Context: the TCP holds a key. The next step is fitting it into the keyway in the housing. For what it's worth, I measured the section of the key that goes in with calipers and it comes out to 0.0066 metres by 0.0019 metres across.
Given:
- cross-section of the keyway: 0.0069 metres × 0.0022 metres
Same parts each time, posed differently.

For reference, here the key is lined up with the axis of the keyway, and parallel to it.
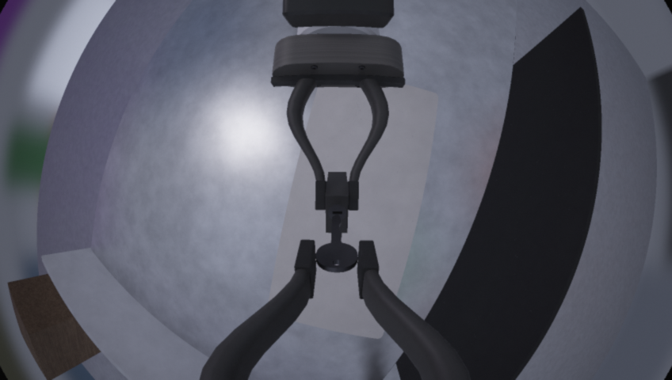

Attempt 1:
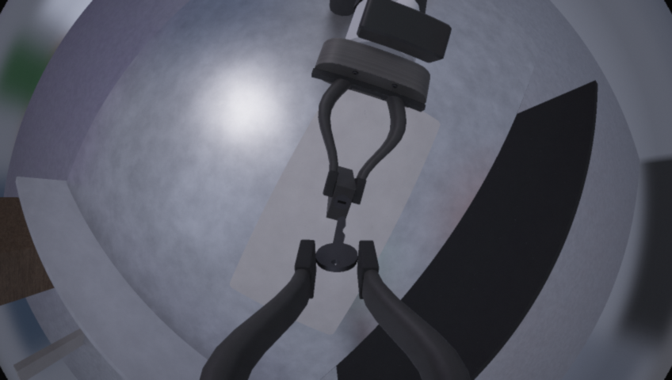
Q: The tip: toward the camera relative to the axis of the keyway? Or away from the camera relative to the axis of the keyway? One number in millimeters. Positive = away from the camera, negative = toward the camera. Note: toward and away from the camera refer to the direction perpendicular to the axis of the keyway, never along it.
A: -1.4
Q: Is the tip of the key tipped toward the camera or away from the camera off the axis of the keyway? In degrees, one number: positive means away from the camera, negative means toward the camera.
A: 2
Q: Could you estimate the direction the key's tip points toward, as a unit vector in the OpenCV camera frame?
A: [0.10, -0.35, 0.93]

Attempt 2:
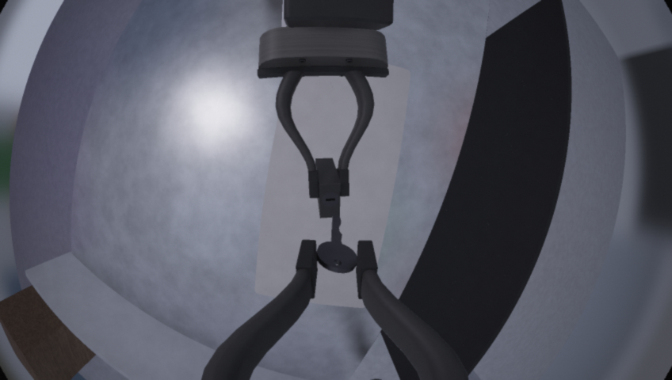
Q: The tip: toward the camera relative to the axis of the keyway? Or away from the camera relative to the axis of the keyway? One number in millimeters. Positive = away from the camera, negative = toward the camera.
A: 0.4
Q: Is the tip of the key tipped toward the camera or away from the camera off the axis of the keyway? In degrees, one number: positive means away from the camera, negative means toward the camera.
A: 9
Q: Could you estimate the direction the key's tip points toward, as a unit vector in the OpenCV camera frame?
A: [0.01, -0.38, 0.92]

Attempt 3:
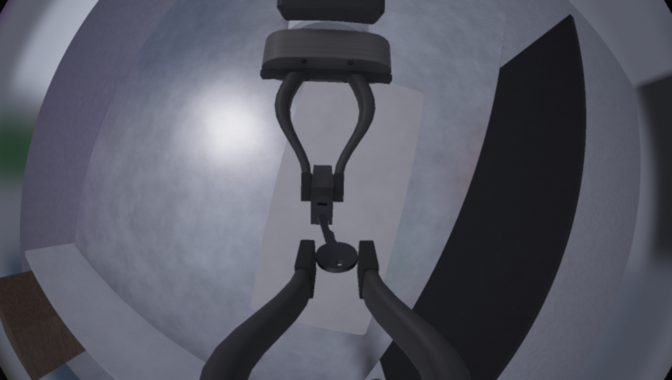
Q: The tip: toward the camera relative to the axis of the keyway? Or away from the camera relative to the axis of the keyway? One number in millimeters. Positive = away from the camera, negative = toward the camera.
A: 3.0
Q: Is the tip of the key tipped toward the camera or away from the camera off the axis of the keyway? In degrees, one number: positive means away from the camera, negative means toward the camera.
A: -1
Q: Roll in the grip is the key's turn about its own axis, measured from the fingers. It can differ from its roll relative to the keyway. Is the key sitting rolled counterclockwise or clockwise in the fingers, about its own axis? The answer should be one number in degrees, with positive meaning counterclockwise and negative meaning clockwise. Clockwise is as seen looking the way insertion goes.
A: 0
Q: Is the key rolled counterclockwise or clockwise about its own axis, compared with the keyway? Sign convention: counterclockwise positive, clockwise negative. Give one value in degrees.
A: 2
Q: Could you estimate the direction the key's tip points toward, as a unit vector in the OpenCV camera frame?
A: [-0.22, -0.40, 0.89]

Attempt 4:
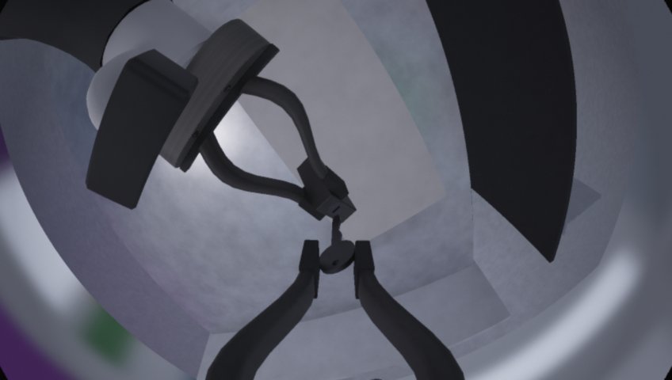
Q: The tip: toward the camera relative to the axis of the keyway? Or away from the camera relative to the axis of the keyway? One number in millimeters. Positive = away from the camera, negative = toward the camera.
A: -2.2
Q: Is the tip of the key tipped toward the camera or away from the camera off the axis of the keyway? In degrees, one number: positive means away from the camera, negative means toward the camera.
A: 27
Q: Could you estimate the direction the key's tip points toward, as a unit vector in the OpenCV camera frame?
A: [0.01, -0.38, 0.92]

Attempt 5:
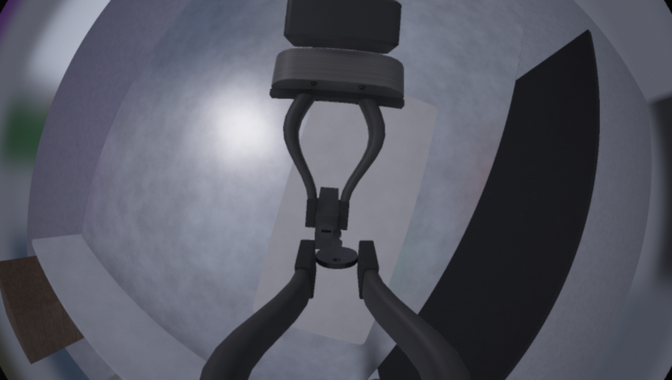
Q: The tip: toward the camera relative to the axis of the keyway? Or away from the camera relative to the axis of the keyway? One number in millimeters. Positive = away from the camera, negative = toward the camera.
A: -3.4
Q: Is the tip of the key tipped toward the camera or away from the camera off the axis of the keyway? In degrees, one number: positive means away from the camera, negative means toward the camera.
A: 14
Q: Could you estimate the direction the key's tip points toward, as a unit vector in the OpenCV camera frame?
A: [0.02, -0.15, 0.99]

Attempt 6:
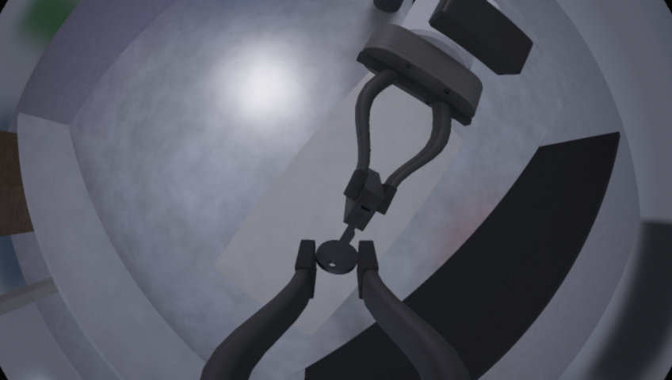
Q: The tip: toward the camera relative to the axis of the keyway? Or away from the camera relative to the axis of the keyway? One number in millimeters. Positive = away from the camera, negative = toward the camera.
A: 0.0
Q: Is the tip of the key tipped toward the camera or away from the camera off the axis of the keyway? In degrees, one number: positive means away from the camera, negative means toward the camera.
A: -4
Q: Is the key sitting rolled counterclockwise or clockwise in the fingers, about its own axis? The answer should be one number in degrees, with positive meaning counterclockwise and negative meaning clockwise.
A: -7
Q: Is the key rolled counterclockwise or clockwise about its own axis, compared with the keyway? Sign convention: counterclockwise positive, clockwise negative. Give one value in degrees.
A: 18
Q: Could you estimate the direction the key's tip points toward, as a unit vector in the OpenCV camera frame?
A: [0.38, -0.44, 0.81]

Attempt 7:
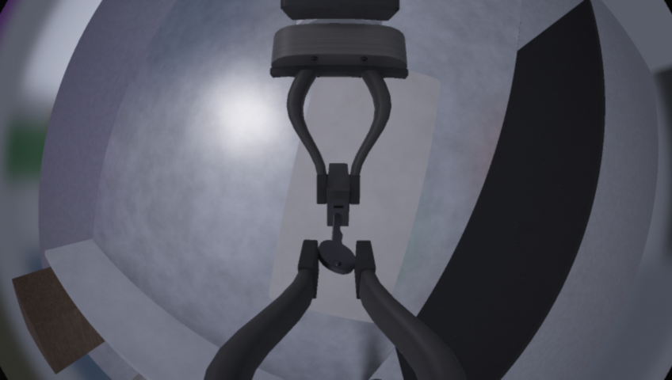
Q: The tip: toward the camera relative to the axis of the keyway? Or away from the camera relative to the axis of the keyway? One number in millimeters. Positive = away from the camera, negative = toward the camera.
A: 1.9
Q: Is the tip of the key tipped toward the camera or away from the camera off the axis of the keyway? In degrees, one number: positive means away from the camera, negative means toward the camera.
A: 3
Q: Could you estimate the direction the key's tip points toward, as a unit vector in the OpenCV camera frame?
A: [0.03, -0.41, 0.91]
